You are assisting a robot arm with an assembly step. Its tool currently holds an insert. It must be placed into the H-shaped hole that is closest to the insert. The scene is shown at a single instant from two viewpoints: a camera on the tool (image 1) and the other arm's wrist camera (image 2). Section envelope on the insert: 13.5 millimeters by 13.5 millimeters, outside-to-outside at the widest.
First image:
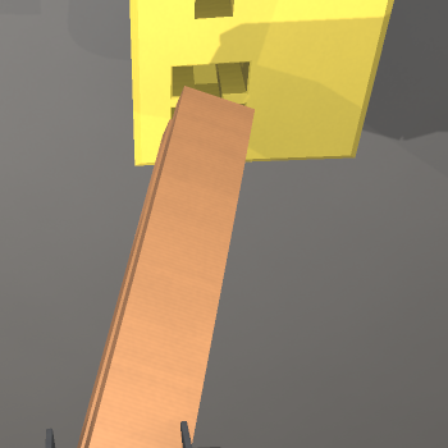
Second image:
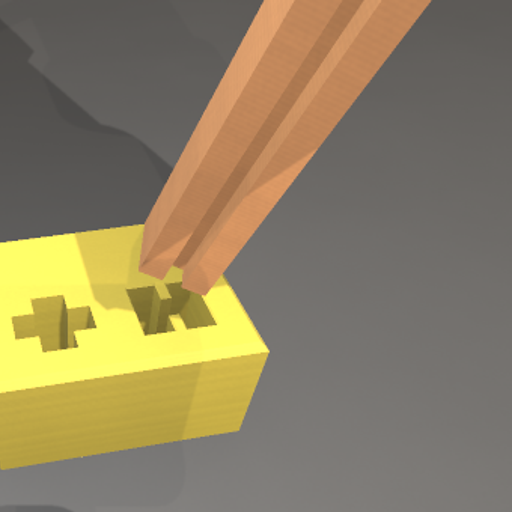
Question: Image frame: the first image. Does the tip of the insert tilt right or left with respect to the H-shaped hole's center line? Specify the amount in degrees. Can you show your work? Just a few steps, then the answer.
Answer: Tip at (206, 122)
50 mm back along its center line: (152, 355)
If it were straight, that would be at (226, 301)
The difference has a component of 85.4 px left
At about 7.03 px/mm, that's 85.4 / 7.03 = 12.1 mm
Its back end leans asin(12.1 / 50) = 14° that way, so its tip points right
Final answer: 14 degrees right
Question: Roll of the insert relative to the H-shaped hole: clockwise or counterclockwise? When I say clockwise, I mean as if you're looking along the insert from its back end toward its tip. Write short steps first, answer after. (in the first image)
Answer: Across its tip, its midline runs from (173, 111) to (239, 134)
Matched to the H-shaped hole, that would run from (171, 120) to (242, 125)
So it's rolled about 19° clockwise
Final answer: clockwise
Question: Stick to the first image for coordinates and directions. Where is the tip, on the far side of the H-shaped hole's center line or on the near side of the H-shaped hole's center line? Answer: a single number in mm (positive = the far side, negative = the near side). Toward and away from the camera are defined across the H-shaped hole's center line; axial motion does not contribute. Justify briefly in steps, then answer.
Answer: The first image: tip at (206, 122), H-shaped hole at (208, 101)
The second image: tip at (174, 259), H-shaped hole at (170, 305)
Let g be the gap along the axis, d the offset away from the first image's camera, and s the offset to the right in the first image
s ≈ -0.9 mm
In the first image it looks 3.9 mm out along the axis: 0.43 g + 0.9 d + 0.01 s = 3.9
In the second image it looks 8.4 mm out along the axis: 0.79 g + 0.33 d + 0.52 s = 8.4
Solving: g = 11.8 mm, d = -1.3 mm
Final answer: -1.3
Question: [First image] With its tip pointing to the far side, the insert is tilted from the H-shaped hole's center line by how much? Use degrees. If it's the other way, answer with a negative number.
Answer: -15
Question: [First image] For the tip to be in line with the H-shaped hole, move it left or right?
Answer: right
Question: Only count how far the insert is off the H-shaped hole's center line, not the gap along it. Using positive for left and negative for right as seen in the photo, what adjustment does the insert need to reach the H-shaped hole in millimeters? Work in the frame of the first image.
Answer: -0.9 mm
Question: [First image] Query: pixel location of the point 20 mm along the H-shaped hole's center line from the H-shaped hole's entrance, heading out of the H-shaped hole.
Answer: (214, 150)
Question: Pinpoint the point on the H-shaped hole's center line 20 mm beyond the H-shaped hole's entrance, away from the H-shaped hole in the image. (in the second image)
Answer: (185, 214)
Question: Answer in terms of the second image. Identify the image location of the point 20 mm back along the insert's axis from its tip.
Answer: (234, 164)
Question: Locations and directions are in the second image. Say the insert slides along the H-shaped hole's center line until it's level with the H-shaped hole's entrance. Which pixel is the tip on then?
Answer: (166, 309)
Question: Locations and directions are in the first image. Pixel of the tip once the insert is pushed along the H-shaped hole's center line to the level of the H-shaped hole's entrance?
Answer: (203, 95)
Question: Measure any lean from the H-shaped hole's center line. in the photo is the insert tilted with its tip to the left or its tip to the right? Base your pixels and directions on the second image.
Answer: left
